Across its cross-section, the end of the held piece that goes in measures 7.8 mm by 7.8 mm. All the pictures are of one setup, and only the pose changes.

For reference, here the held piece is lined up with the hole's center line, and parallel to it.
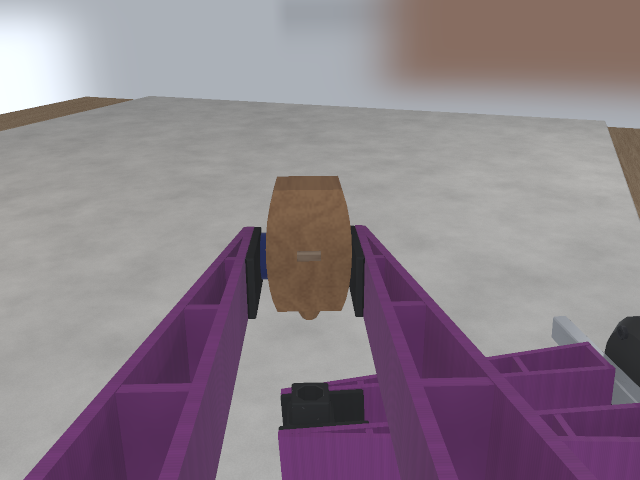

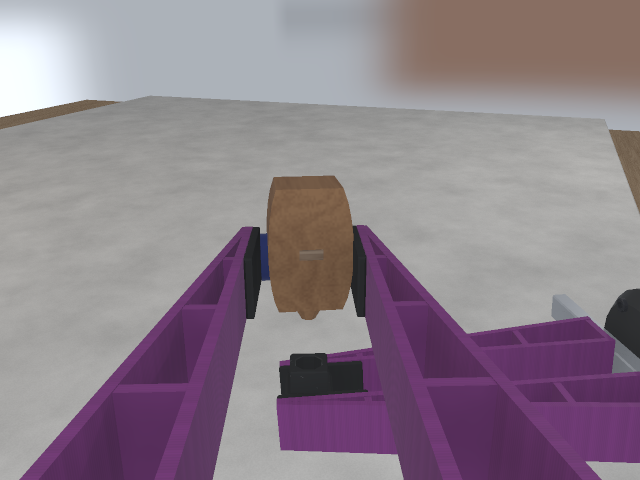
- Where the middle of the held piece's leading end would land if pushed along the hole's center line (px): (308, 366)
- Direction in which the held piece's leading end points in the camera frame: [0.00, 0.96, 0.29]
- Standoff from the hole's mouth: 16.8 mm

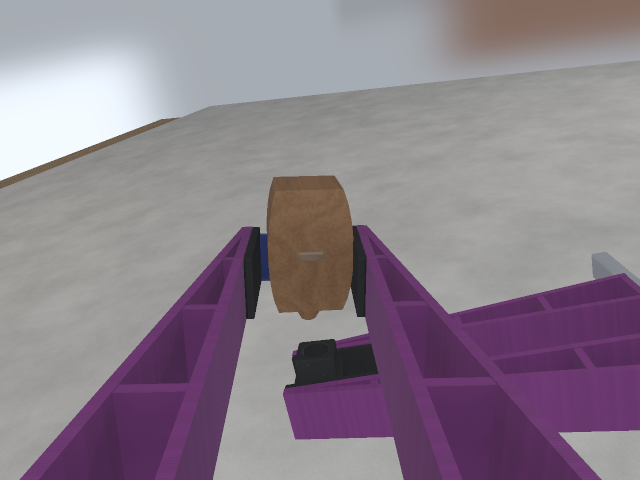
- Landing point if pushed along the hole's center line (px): (314, 351)
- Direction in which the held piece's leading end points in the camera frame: [0.00, 0.95, 0.31]
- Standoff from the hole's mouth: 12.0 mm

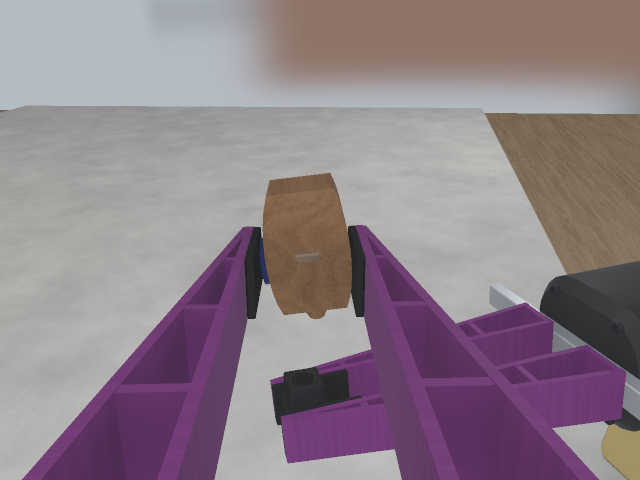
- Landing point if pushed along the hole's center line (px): (320, 397)
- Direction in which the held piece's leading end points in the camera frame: [0.12, 0.94, 0.33]
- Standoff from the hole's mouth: 28.5 mm

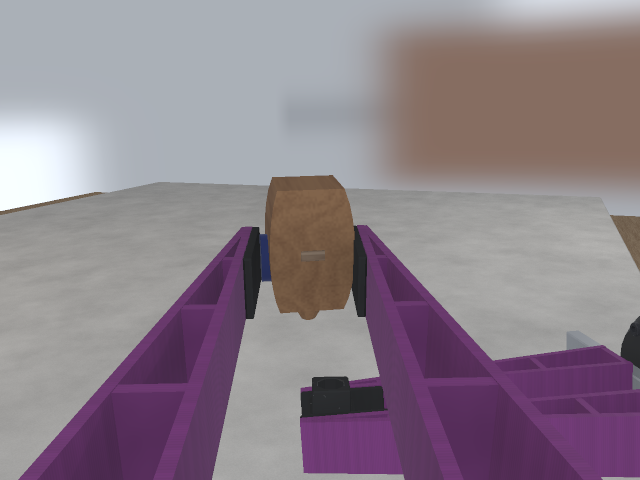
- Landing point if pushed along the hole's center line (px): (309, 391)
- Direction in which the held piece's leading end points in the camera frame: [0.00, 0.95, 0.31]
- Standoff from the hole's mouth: 23.5 mm

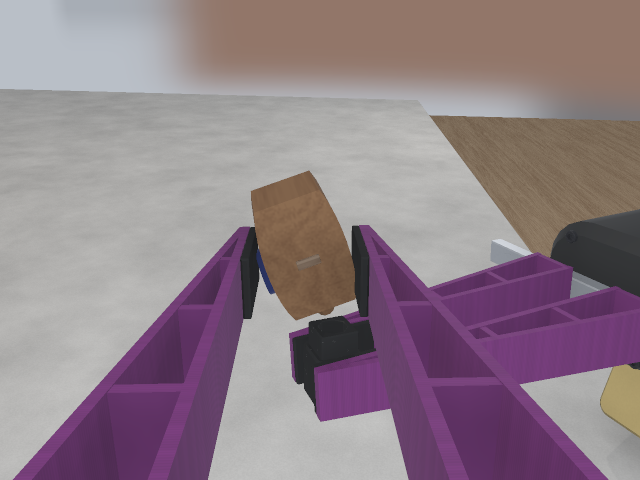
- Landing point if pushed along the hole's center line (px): (326, 320)
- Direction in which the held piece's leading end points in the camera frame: [0.30, 0.86, 0.42]
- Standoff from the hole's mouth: 3.0 mm

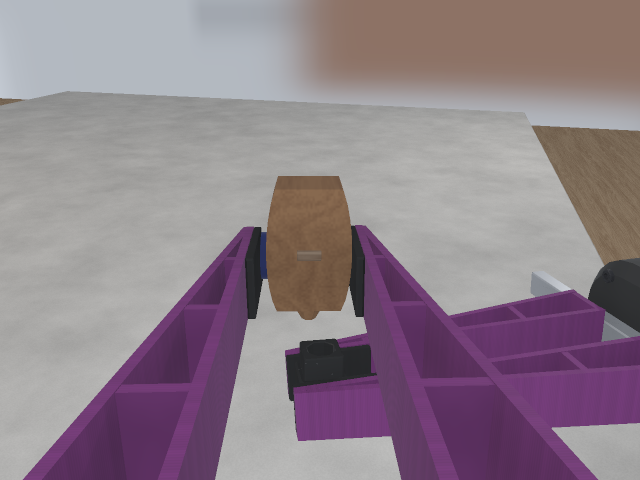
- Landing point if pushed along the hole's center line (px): (308, 346)
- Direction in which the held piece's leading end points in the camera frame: [-0.01, 0.95, 0.30]
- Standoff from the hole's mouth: 10.1 mm
